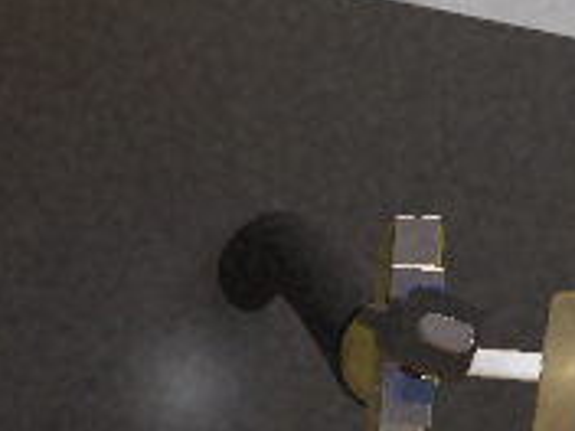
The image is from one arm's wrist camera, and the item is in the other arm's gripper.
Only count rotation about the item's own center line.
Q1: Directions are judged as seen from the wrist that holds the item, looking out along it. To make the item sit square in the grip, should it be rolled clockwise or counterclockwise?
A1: clockwise
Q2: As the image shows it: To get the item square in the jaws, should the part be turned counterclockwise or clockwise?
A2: counterclockwise
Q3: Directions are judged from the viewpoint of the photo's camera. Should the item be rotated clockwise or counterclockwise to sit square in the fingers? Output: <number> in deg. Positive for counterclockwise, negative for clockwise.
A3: 16
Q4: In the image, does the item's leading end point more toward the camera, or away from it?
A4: toward
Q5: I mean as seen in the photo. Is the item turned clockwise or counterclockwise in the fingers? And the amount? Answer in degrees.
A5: 16° clockwise
